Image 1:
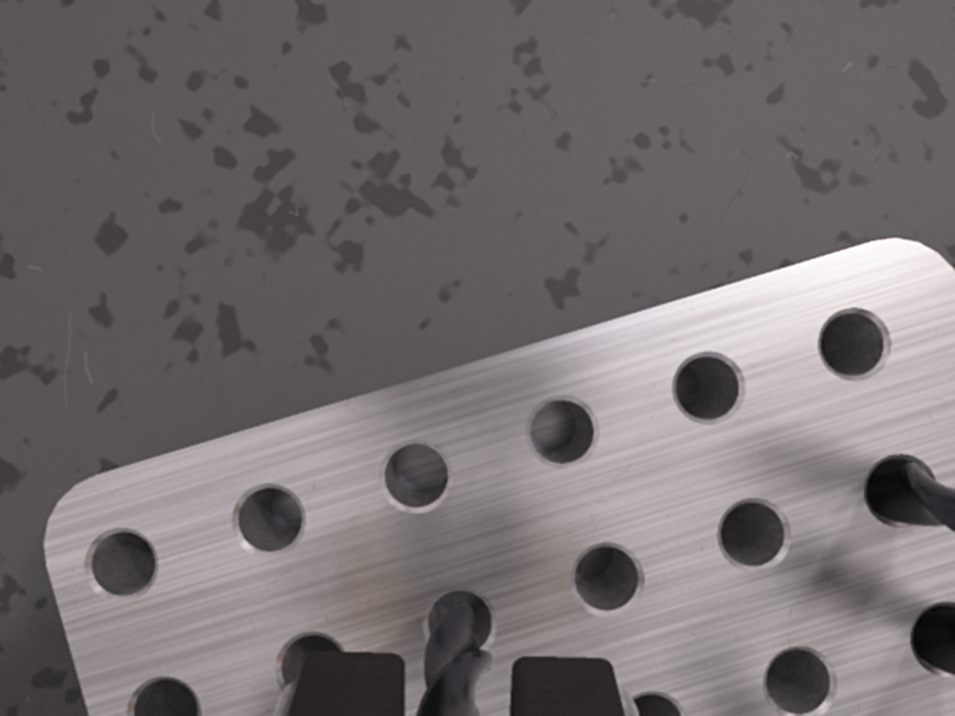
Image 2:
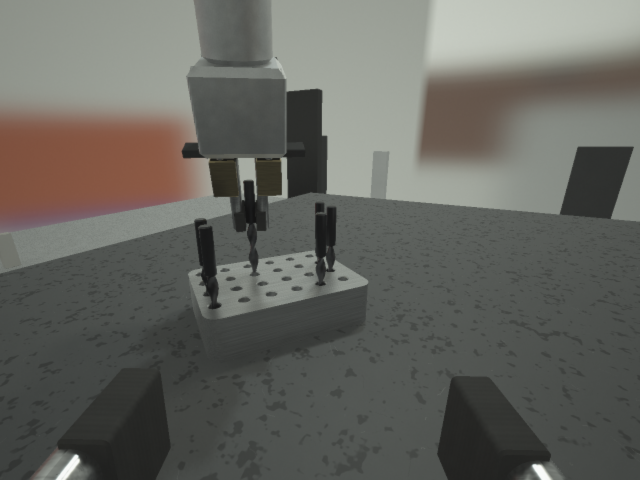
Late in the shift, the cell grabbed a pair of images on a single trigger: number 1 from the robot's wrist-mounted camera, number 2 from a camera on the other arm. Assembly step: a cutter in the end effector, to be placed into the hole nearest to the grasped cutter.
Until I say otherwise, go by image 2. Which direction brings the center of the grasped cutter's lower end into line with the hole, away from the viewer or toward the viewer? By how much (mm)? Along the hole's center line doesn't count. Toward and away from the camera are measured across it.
0.2 mm away
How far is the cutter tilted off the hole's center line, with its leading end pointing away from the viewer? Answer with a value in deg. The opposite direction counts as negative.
0
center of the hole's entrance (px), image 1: (460, 624)
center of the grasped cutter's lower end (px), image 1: (459, 632)
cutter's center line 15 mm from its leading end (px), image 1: (458, 669)
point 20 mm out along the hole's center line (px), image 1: (459, 672)
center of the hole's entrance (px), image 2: (254, 274)
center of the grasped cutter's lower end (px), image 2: (254, 270)
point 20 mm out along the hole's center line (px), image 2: (253, 253)
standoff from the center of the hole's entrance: 3.4 mm
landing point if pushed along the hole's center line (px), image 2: (254, 274)
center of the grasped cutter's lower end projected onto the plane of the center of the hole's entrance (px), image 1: (460, 625)
